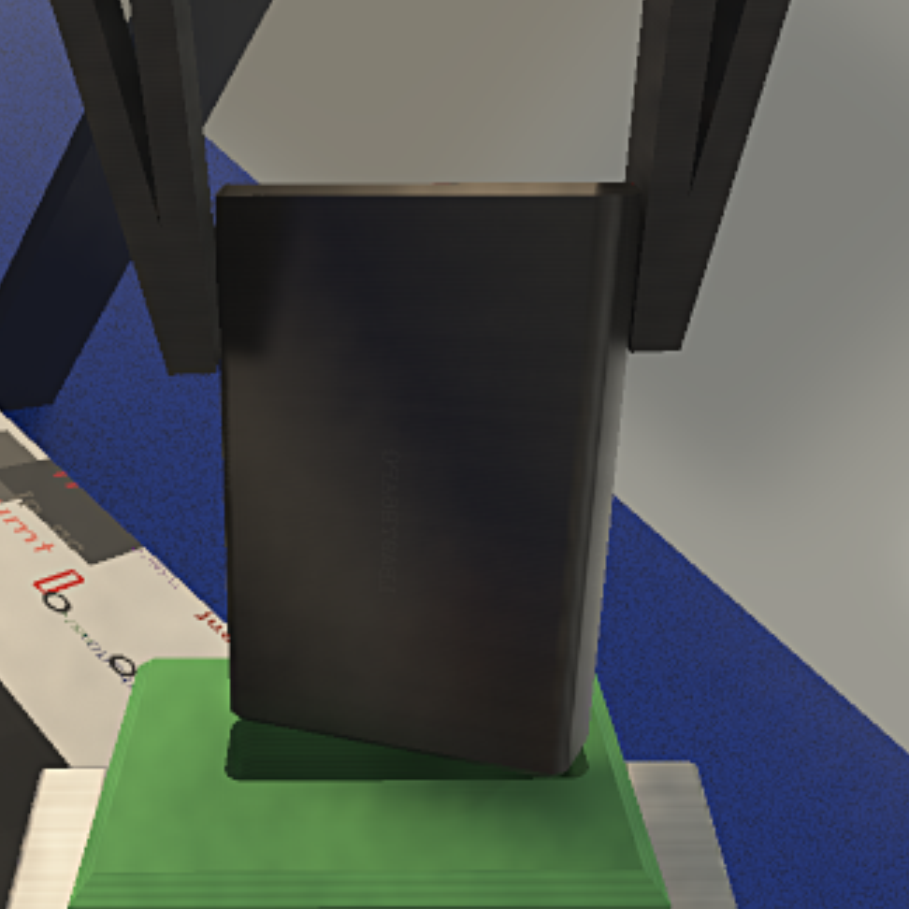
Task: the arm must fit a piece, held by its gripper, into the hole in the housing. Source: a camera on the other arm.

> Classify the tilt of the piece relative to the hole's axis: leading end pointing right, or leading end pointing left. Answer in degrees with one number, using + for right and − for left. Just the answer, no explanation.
-1
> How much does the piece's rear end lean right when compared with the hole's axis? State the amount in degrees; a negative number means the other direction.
1
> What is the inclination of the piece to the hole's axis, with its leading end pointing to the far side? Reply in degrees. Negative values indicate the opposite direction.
-9
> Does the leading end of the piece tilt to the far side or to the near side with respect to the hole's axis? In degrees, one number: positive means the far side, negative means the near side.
-9
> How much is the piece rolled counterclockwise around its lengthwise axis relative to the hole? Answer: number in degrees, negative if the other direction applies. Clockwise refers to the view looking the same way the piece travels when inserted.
-23
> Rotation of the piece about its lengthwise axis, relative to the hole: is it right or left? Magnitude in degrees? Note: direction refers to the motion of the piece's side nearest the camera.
left, 23°
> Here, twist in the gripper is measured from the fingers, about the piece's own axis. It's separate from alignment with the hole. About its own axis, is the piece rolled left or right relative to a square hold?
left
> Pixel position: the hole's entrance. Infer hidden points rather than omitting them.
(403, 745)
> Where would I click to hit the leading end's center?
(404, 729)
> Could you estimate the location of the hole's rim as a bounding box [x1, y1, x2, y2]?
[222, 711, 592, 782]
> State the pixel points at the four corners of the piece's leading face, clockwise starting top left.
(235, 718), (276, 686), (580, 740), (555, 779)
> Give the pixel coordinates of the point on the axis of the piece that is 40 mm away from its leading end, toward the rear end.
(420, 220)
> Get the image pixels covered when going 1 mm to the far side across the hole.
6.5
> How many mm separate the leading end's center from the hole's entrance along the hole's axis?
1.9 mm
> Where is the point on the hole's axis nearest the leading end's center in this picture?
(404, 727)
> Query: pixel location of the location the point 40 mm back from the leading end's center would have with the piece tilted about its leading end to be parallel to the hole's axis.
(409, 231)
